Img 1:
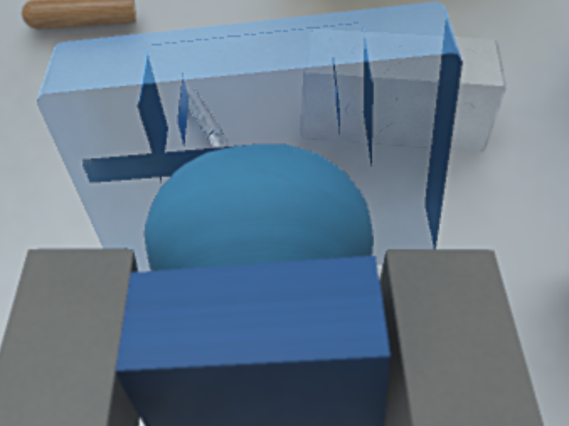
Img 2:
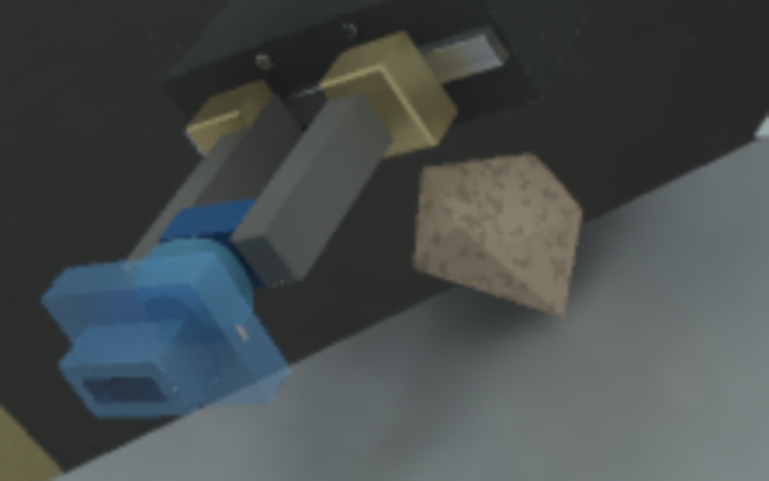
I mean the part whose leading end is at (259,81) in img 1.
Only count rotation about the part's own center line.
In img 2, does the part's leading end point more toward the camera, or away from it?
toward
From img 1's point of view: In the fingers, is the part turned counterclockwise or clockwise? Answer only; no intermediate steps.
counterclockwise
